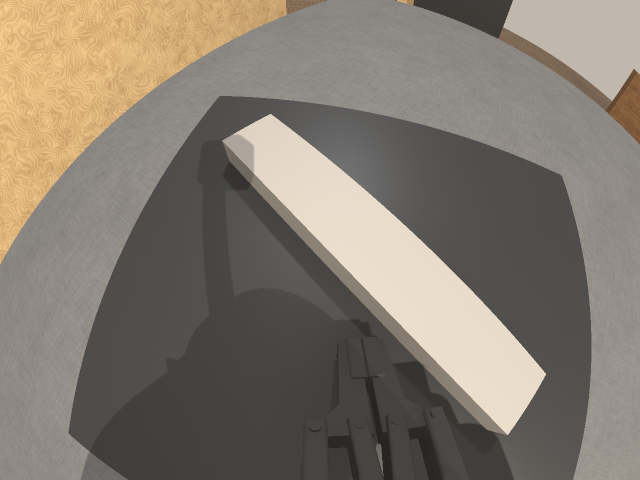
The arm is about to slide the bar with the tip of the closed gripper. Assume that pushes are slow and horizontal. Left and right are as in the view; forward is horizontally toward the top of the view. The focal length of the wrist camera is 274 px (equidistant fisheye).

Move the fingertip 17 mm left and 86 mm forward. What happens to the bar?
It slides, and turns clockwise by about 10° (seen from above).

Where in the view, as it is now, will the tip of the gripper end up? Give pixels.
[323, 195]

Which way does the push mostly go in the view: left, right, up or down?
up
